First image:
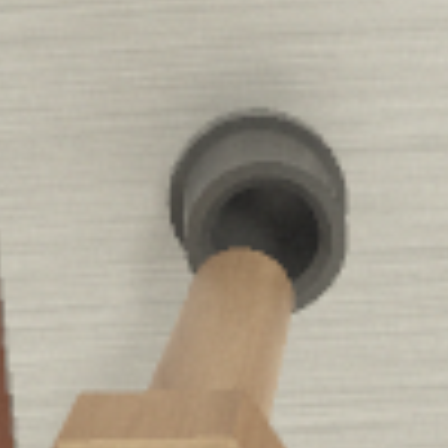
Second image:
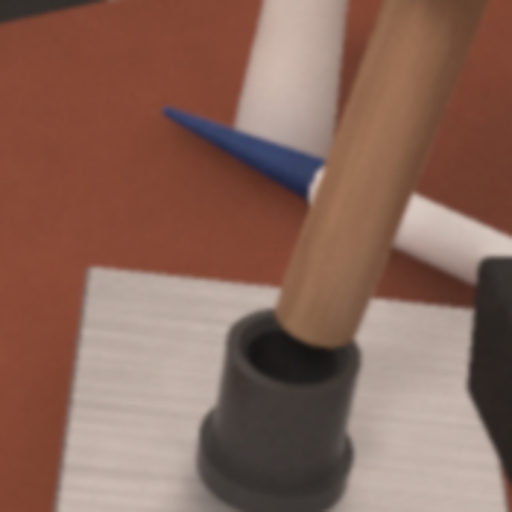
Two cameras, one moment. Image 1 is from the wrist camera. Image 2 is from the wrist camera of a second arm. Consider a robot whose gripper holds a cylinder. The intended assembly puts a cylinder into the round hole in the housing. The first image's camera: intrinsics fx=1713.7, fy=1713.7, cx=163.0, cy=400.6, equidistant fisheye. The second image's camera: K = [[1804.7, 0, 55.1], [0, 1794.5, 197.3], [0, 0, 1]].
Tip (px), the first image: (241, 299)
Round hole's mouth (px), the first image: (266, 240)
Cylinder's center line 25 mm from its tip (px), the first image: (223, 359)
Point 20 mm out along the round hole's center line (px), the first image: (275, 285)
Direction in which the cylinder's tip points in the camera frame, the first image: [0.13, -0.34, 0.93]
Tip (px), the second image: (316, 318)
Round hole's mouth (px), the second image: (293, 349)
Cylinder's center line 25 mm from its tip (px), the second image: (362, 196)
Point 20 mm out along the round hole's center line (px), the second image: (312, 248)
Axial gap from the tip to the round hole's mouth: 1.1 mm
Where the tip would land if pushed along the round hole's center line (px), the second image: (315, 323)
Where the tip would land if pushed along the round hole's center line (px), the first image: (241, 296)
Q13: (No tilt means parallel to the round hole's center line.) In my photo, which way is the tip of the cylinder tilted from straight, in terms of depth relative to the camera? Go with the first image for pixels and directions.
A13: Away from the camera
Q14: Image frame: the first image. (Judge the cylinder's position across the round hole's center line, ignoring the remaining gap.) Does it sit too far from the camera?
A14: Yes.
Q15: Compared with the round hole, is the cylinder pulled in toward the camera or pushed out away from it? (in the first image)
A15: Pushed out
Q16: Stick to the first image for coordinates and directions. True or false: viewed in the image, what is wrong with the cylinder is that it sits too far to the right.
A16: False
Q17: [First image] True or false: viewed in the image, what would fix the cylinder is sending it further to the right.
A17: True
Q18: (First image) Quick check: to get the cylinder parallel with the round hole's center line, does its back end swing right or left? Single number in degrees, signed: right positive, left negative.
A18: 7.2
